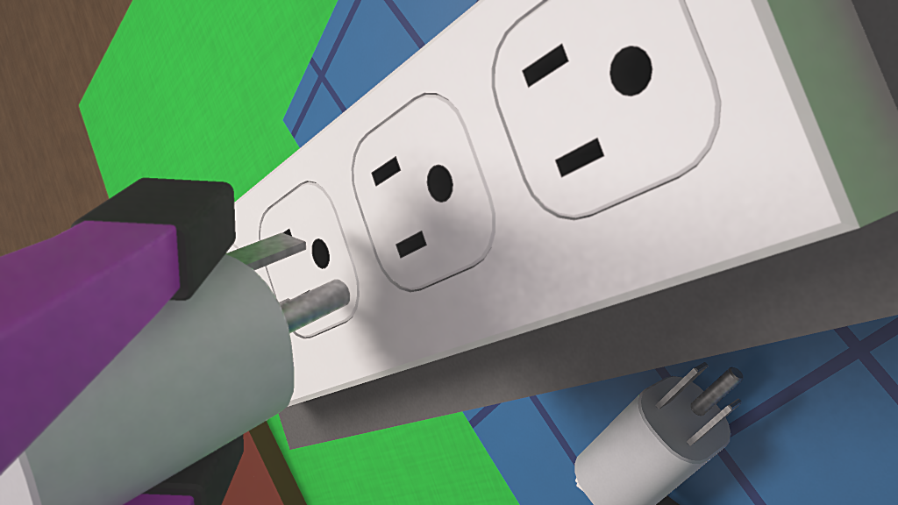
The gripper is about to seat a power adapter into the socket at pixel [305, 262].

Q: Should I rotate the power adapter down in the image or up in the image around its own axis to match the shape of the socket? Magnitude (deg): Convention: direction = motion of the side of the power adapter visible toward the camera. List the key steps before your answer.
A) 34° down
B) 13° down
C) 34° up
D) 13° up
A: Across its tip, its midline runs from (315, 243) to (321, 318)
Matched to the socket, that would run from (300, 244) to (336, 319)
So it's rolled about 34° down in the image
=> C
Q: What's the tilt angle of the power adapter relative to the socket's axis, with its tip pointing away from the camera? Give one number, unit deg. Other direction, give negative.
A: 3
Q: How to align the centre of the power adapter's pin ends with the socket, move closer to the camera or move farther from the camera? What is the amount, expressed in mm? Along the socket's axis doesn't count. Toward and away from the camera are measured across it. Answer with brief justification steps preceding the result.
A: Tip at (318, 281), socket at (305, 262)
Gap along the axis ≈ 7.8 mm
Pushed straight in, it lands at (354, 272)
Its miss has a component of 45.7 px closer to the camera
Scale that way ≈ 3.05 px/mm
Offset = 45.7 / 3.05 = 15.0 mm
=> Farther, 15.0 mm
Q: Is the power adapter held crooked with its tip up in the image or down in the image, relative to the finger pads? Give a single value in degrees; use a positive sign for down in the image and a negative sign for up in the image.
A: -5
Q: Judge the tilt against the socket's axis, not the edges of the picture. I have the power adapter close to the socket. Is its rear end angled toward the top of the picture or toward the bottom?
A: Bottom
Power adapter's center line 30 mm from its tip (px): (159, 353)
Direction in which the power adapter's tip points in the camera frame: [0.63, -0.31, 0.71]
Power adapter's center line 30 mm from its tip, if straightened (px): (145, 324)
